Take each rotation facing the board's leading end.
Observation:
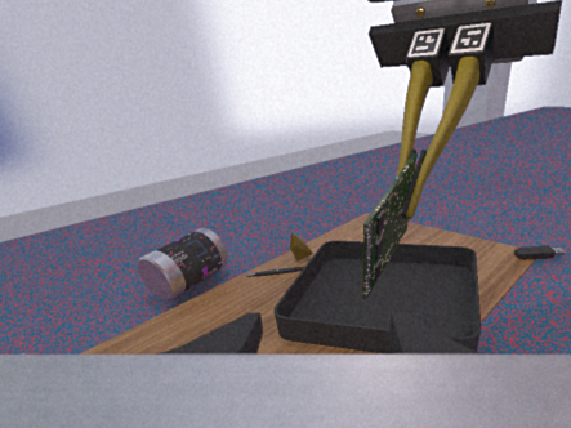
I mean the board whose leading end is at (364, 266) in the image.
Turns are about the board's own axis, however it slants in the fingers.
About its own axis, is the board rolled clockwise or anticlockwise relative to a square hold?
Clockwise
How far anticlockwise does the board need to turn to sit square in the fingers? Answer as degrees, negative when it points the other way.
10
